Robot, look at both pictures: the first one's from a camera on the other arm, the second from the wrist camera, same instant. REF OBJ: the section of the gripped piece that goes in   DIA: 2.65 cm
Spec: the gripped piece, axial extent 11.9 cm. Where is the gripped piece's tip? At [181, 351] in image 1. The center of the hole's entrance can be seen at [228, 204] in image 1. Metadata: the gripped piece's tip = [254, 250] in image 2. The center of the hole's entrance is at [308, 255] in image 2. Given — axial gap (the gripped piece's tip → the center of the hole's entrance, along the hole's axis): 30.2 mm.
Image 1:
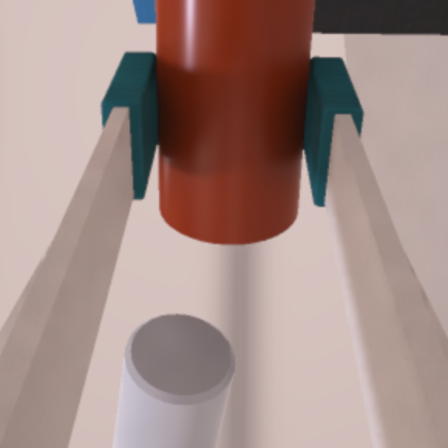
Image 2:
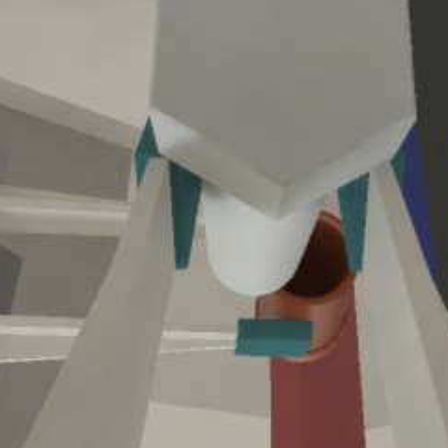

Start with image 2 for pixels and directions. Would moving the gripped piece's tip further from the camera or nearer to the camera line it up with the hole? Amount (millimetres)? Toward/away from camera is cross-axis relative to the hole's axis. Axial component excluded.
11 mm further
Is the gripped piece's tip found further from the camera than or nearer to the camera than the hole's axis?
nearer
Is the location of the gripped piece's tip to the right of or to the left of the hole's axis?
left
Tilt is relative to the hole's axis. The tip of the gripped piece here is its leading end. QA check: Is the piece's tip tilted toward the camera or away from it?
The tip is tilted 8° away from the camera.
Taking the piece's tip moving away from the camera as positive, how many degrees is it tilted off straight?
8°
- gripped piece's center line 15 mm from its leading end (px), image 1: [173, 395]
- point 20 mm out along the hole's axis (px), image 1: [226, 271]
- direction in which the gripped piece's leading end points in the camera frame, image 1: [0.15, -0.90, -0.40]
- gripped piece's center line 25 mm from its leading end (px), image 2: [257, 227]
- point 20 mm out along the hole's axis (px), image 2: [311, 231]
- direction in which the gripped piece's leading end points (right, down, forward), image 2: [-0.04, 0.39, 0.92]
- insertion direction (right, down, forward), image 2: [0.01, 0.51, 0.86]
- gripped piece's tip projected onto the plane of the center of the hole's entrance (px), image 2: [255, 284]
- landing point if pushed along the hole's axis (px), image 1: [180, 243]
